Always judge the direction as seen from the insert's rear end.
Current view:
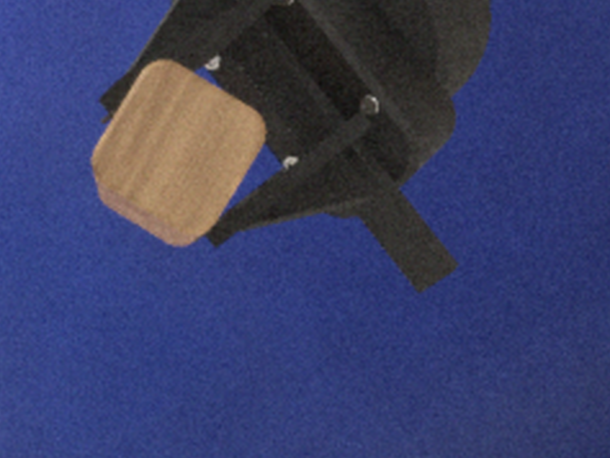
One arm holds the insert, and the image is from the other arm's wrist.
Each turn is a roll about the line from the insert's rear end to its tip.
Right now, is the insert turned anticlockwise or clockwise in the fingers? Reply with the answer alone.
Clockwise
